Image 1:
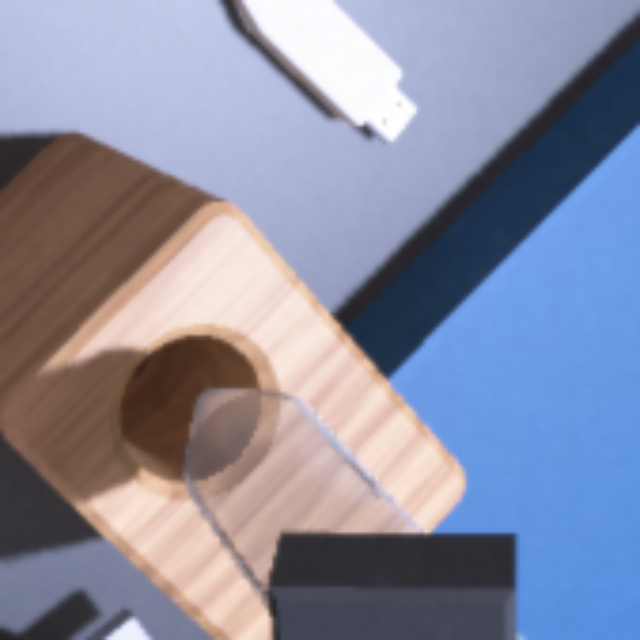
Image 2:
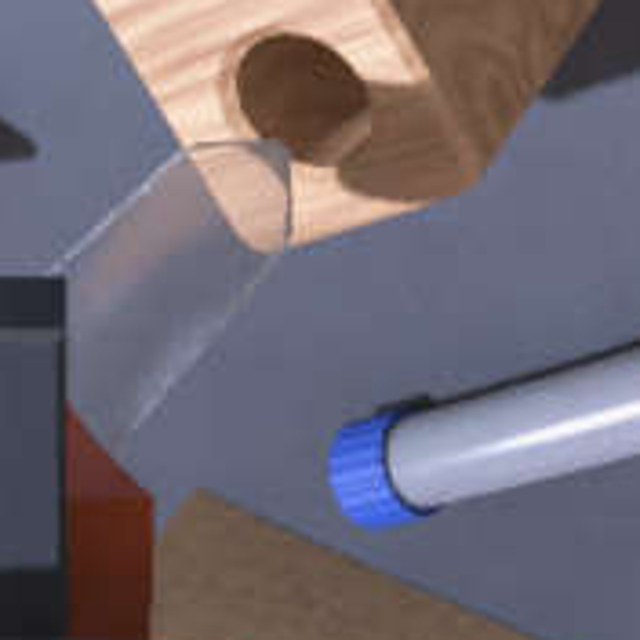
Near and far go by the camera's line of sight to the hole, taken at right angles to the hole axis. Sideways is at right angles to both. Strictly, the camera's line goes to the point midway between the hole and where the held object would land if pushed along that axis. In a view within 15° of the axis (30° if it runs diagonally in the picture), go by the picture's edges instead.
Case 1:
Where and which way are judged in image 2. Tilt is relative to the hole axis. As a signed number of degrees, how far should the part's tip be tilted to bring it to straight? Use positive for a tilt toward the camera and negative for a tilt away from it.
+8°
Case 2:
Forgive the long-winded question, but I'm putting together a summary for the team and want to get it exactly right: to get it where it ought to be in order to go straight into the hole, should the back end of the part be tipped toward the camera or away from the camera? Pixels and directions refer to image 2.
Away
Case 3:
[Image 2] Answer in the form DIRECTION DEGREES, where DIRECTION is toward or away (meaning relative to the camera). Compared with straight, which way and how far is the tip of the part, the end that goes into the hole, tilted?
away 8
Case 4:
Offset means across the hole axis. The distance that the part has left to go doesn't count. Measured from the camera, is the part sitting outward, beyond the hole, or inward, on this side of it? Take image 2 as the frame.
Outward
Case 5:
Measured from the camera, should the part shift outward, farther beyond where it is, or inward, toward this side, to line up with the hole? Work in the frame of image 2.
Inward
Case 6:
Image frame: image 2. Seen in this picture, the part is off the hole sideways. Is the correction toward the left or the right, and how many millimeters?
Toward the left, 1.9 mm
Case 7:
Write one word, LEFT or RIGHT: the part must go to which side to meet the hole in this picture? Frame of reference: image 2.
LEFT
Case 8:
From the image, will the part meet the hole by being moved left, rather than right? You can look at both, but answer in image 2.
Yes
